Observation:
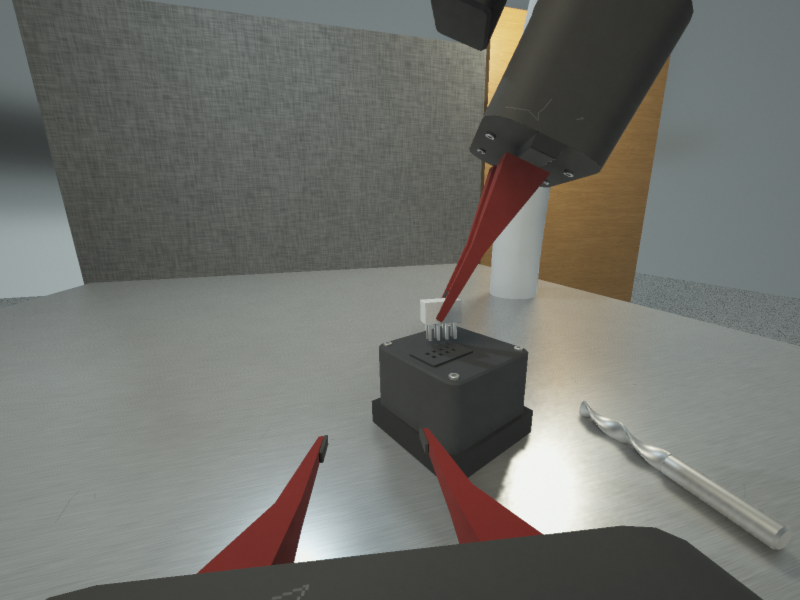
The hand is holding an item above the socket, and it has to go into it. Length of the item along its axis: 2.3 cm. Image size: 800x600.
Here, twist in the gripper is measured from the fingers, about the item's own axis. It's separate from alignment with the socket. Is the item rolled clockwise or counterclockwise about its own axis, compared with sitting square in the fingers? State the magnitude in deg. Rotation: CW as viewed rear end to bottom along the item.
Counterclockwise, 18 deg
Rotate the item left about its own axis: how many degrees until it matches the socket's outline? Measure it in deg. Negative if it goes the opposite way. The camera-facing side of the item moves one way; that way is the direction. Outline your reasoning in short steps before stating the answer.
Across its bottom, its midline runs from [427, 339] to [454, 337]
Matched to the socket, that would run from [430, 341] to [451, 335]
So it's rolled about 27° left
Answer: -27
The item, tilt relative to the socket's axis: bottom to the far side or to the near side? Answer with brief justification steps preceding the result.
If it were straight, the item would be seen about 69° from end-on
It's seen about 74° from end-on
Its rear end leans 74 - 69 = 5° to the far side, so its bottom points to the near side
Answer: Near side
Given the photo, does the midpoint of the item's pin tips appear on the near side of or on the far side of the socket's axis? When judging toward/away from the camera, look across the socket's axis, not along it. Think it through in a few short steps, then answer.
Bottom at [441, 338], socket at [441, 351]
Gap along the axis ≈ 3.3 mm
Pushed straight in, it lands at [441, 343]
Its miss has a component of 7.8 px to the far side
Scale that way ≈ 0.67 px/mm
Offset = 7.8 / 0.67 = 11.6 mm
Answer: Far side
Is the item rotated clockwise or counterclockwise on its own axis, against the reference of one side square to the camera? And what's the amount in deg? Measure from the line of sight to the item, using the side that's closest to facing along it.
Counterclockwise, 18 deg
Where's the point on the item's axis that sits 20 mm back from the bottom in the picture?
[440, 304]
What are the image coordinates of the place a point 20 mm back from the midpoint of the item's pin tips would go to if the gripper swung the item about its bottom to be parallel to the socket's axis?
[441, 305]
